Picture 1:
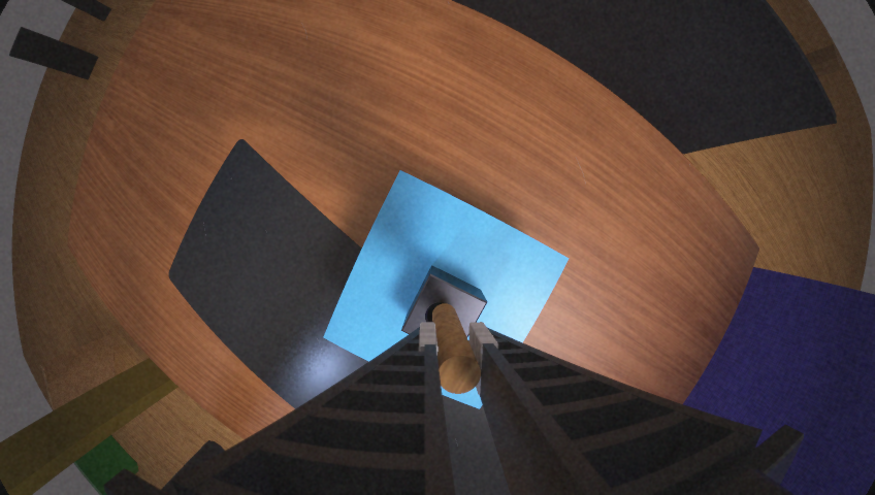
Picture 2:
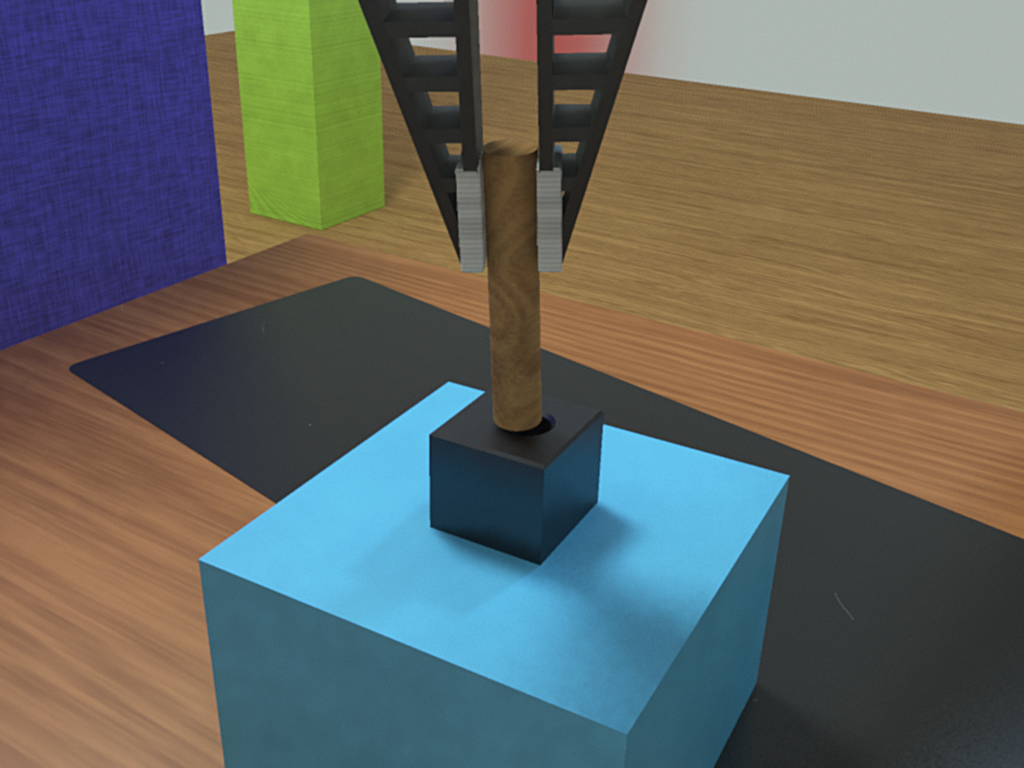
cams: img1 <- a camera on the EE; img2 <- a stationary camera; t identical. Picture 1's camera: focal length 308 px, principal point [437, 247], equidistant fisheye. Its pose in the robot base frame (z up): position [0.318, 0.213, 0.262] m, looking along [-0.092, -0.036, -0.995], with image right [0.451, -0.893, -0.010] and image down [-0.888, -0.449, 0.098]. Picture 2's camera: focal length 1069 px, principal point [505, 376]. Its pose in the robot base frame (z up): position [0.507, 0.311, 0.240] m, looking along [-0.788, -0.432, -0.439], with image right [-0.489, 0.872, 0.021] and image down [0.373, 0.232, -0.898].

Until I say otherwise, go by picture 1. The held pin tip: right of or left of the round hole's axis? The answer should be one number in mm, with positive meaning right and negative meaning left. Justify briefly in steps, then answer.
Leading end at [444, 315], round hole at [440, 316]
Gap along the axis ≈ 1.9 mm
Pushed straight in, it lands at [444, 314]
Its miss has a component of 4.4 px right
Scale that way ≈ 1.77 px/mm
Offset = 4.4 / 1.77 = 2.5 mm
Answer: 2.5
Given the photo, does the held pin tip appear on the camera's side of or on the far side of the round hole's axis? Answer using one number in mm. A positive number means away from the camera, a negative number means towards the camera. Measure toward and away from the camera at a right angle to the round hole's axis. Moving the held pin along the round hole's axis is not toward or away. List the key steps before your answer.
Picture 1: leading end at [444, 315], round hole at [440, 316]
Picture 2: leading end at [517, 417], round hole at [526, 421]
Let g be the gap along the axis, d the offset away from picture 1's camera, and s the offset to the right in picture 1
s ≈ 2.5 mm
In picture 1 it looks -0.8 mm out along the axis: 0.32 g + 0.95 d - 0.02 s = -0.8
In picture 2 it looks 1.0 mm out along the axis: 0.88 g + 0.48 d = 1.0
Solving: g = 1.9 mm, d = -1.4 mm
Answer: -1.4
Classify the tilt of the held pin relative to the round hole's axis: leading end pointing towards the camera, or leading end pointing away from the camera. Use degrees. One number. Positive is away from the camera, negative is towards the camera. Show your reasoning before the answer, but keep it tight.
Leading end at [444, 315]
50 mm back along its center line: [451, 345]
If it were straight, that would be at [445, 353]
The difference has a component of 7.8 px towards the camera
At about 2.21 px/mm, that's 7.8 / 2.21 = 3.5 mm
Its tail end leans asin(3.5 / 50) = 4° that way, so its leading end points away from the camera
Answer: 4
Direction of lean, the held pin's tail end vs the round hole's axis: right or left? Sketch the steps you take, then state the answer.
Leading end at [444, 315]
50 mm back along its center line: [451, 345]
If it were straight, that would be at [445, 353]
The difference has a component of 6.1 px right
At about 2.48 px/mm, that's 6.1 / 2.48 = 2.5 mm
Its tail end leans asin(2.5 / 50) = 3° that way, so its leading end points left
Answer: Right
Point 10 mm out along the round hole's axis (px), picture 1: [440, 322]
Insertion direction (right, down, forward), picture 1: [0.01, -0.10, 1.00]
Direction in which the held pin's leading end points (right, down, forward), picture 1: [-0.04, -0.03, 1.00]
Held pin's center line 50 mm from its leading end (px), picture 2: [513, 255]
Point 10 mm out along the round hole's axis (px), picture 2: [527, 390]
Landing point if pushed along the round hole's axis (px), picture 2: [517, 423]
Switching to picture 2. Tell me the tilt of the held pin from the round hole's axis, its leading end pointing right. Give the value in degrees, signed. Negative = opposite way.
3
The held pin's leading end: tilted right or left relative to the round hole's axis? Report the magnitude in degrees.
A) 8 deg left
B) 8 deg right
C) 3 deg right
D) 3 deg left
C
